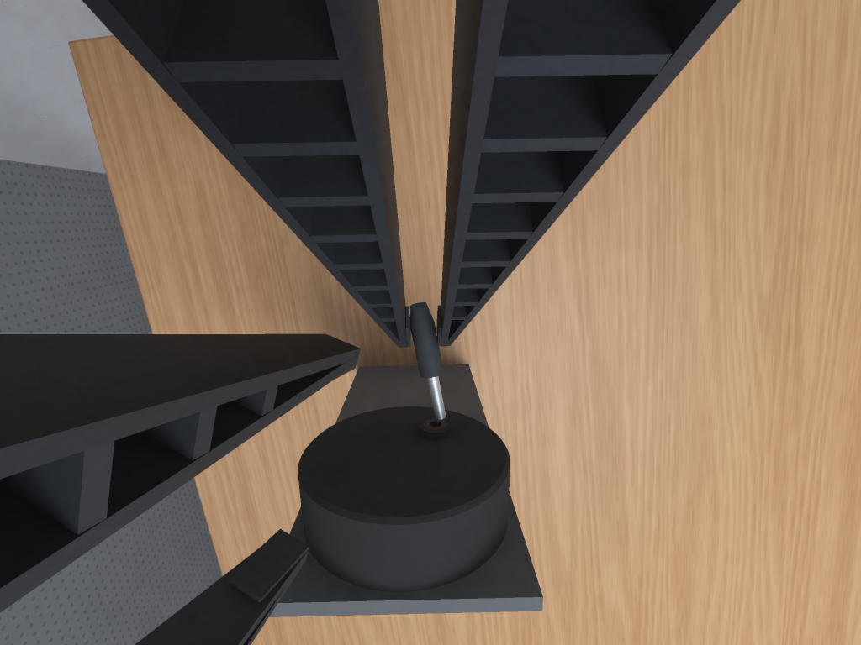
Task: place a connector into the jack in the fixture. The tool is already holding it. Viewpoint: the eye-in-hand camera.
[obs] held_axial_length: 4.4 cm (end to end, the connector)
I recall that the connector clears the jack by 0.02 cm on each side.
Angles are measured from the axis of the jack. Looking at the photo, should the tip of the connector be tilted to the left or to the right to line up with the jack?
To the left.
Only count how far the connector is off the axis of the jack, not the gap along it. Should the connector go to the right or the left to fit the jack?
It should go to the left.
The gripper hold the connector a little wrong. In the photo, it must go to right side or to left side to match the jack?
Left side
